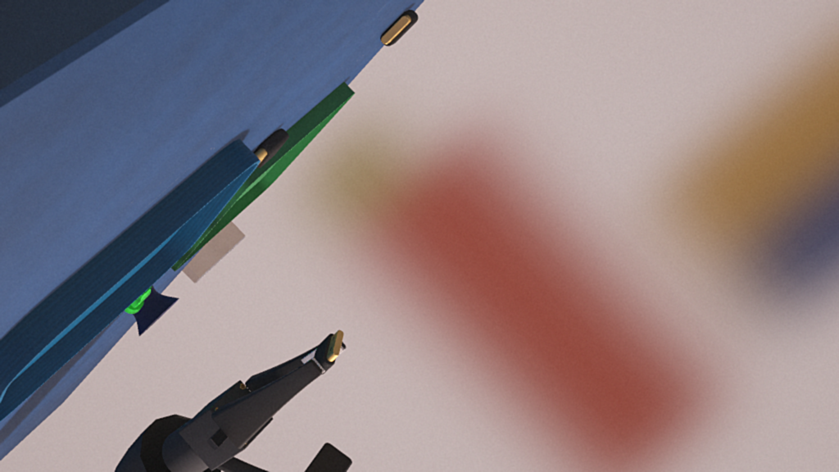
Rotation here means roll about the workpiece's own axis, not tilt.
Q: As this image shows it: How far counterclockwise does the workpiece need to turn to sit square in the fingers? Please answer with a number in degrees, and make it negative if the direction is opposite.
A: -22.4
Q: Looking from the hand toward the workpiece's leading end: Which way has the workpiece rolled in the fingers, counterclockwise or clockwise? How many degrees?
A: Clockwise, 22.4°
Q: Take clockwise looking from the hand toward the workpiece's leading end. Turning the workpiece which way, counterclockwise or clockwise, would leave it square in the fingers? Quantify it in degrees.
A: Counterclockwise, 22.4°
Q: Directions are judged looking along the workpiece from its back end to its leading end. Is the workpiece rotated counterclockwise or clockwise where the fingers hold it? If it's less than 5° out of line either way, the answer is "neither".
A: Clockwise
